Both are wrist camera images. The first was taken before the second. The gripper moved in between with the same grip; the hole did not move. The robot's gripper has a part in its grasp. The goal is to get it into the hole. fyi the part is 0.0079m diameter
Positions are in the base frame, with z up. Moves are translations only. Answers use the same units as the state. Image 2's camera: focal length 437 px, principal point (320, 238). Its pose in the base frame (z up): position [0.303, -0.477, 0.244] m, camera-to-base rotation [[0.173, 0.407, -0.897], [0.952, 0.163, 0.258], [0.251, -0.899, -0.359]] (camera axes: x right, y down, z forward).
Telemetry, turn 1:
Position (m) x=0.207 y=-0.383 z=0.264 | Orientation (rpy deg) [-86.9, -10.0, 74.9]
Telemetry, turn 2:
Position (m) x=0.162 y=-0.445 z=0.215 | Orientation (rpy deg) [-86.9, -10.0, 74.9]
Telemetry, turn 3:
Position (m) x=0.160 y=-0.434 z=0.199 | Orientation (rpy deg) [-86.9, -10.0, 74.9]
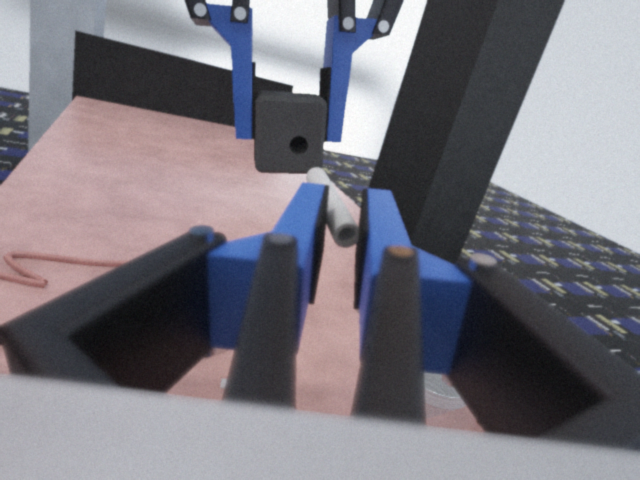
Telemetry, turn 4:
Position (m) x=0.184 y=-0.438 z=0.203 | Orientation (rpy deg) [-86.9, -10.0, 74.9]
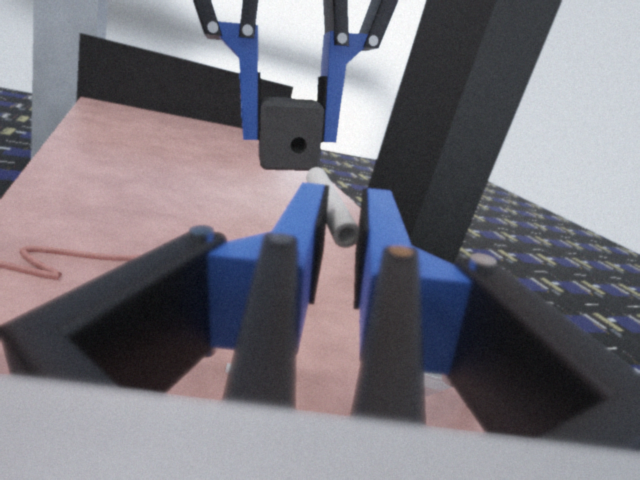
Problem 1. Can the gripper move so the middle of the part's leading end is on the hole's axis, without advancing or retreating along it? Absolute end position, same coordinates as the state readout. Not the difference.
x=0.184 y=-0.438 z=0.203

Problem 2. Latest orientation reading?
[-86.9, -10.0, 74.9]

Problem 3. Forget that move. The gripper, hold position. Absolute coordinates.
x=0.184 y=-0.438 z=0.203

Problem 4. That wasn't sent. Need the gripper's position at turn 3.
x=0.160 y=-0.434 z=0.199

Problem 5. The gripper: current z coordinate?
0.203
